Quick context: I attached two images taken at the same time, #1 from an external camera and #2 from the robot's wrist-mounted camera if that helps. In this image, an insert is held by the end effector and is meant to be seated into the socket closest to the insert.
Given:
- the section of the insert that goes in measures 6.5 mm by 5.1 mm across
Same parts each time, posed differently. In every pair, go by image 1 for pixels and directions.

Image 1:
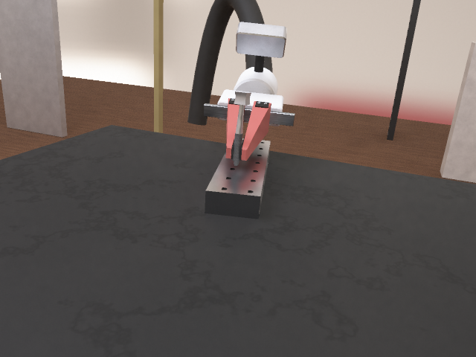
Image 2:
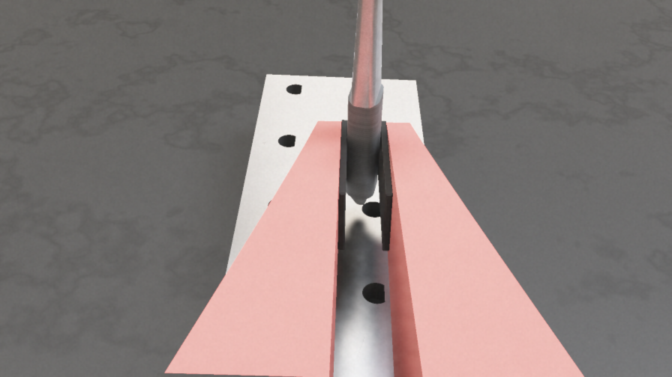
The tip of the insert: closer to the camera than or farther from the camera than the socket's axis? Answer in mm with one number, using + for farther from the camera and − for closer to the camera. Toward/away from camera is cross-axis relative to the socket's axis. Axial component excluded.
0.6

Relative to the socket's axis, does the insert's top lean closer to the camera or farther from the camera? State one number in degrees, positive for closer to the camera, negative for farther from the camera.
-6

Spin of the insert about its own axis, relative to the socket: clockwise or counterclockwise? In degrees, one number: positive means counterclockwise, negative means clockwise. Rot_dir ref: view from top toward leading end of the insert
-12
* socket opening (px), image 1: [232, 168]
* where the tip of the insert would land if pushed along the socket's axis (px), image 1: [235, 169]

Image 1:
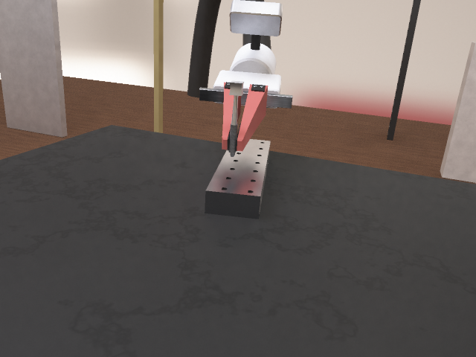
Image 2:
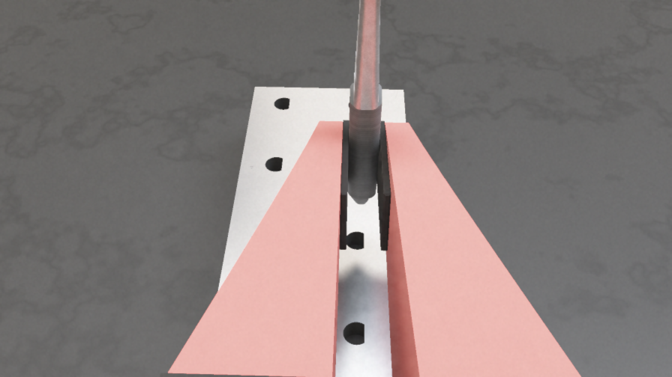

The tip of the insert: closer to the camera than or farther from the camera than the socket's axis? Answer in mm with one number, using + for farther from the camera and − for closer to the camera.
-1.8

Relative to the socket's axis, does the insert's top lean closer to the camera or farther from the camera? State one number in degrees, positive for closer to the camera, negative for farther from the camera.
-1

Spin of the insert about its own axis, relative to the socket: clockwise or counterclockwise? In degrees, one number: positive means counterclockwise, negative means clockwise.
0
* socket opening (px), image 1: [232, 168]
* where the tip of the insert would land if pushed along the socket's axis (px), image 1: [231, 169]

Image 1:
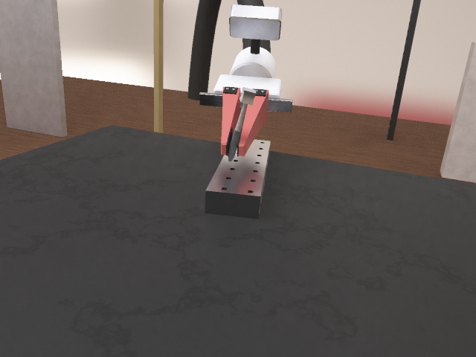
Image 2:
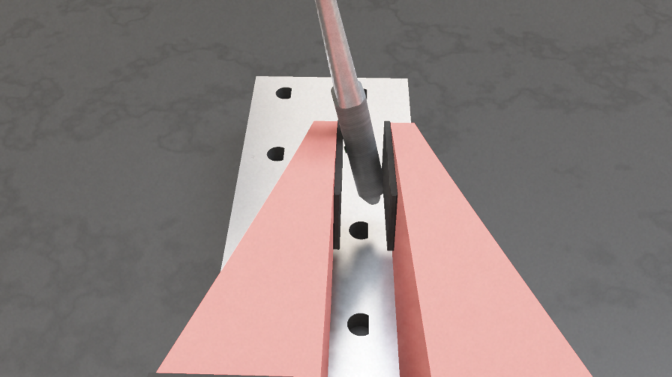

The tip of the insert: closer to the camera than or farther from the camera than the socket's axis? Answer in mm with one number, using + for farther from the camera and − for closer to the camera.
-2.0

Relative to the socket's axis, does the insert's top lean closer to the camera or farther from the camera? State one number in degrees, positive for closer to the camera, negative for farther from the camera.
2

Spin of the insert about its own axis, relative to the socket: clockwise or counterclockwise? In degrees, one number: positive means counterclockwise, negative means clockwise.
11
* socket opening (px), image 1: [232, 168]
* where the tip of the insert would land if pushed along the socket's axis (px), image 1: [228, 169]

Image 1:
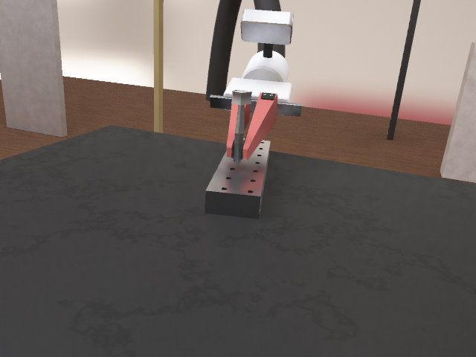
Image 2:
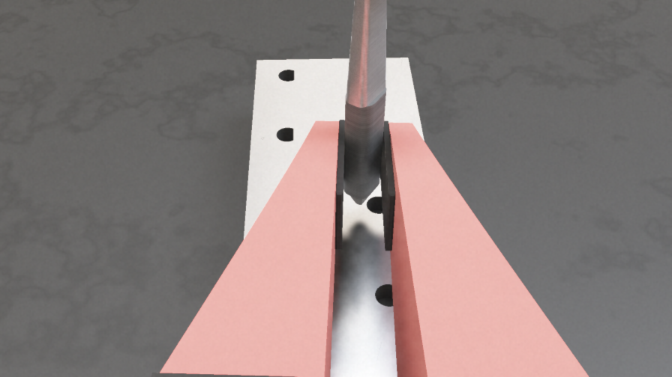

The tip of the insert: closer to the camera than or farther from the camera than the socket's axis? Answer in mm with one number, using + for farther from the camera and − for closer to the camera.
2.4

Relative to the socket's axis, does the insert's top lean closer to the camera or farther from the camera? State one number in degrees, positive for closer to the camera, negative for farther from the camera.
0

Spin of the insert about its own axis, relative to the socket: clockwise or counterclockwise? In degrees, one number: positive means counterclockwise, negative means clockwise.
-35
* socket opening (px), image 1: [232, 168]
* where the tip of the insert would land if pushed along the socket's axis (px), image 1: [236, 168]

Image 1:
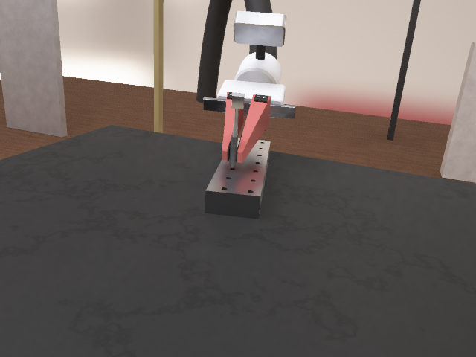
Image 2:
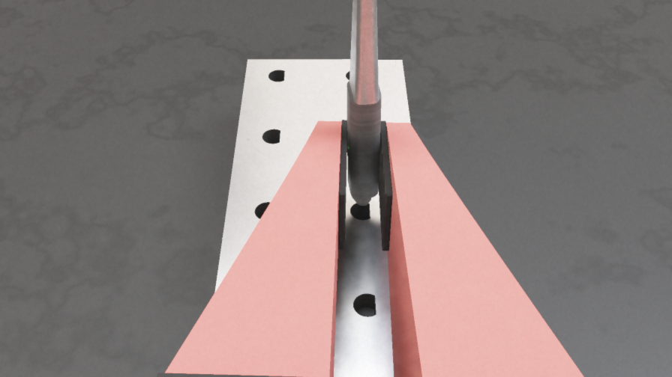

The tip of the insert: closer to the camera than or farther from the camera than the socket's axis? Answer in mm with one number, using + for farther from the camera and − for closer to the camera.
-1.3

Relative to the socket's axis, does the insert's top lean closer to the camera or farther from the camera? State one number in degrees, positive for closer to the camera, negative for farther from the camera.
2

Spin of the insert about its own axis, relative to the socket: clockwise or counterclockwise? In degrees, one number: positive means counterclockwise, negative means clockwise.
7
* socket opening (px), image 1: [232, 168]
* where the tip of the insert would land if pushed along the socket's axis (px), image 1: [231, 169]
